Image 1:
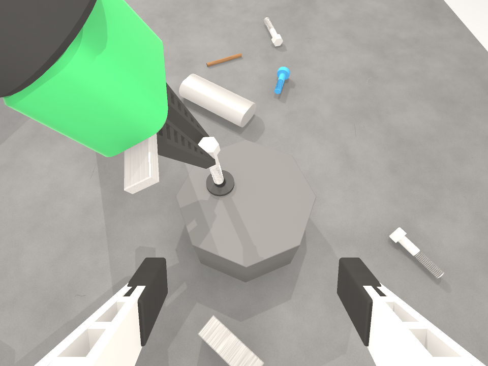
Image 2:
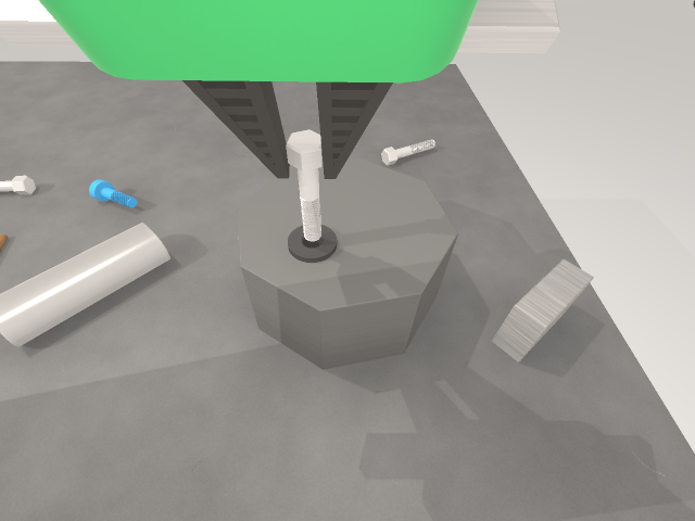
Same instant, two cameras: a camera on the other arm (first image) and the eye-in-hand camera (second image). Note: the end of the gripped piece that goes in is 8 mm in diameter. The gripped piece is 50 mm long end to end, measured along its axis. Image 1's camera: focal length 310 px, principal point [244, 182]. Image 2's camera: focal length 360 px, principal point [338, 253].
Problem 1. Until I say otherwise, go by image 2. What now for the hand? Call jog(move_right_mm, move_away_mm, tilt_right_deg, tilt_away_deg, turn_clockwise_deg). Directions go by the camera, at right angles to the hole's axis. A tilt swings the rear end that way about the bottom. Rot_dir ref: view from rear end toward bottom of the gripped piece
jog(-0.4, 0.9, 0, 5, 0)
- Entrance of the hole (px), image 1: [220, 182]
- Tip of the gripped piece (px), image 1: [218, 180]
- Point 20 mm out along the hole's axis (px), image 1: [218, 169]
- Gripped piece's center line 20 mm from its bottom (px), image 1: [214, 167]
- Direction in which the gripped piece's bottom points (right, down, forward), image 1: [0.07, 0.47, 0.88]
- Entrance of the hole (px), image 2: [312, 240]
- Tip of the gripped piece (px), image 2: [312, 235]
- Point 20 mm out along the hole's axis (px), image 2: [310, 206]
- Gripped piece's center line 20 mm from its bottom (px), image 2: [310, 202]
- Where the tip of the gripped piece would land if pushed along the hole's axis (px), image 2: [313, 241]
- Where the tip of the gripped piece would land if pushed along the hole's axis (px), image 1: [219, 182]
